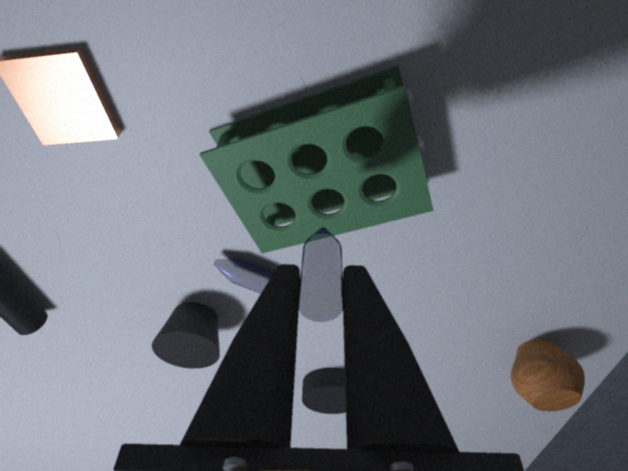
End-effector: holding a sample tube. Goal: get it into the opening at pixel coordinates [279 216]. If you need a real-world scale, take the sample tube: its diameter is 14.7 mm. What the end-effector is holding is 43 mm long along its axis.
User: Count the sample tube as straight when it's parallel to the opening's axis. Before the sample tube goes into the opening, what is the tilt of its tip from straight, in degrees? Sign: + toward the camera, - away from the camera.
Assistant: -9.6°

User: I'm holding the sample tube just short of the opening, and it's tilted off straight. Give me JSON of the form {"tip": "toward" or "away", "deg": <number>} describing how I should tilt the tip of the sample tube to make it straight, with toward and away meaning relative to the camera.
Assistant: {"tip": "toward", "deg": 9.6}

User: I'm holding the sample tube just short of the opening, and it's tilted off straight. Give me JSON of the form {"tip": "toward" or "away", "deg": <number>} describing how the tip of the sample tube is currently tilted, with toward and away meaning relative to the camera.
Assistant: {"tip": "away", "deg": 9.6}

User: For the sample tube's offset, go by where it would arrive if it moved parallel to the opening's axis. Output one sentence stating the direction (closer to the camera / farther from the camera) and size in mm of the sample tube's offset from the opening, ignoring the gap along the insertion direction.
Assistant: The sample tube is 18.3 mm closer to the camera.

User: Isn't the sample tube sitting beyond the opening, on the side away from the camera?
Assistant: No

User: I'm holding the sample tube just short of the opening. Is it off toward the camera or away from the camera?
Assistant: It's off toward the camera.

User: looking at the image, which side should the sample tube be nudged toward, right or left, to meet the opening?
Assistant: left

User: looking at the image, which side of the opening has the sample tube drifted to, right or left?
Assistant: right

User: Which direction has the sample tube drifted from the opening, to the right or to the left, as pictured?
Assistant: It has drifted to the right.
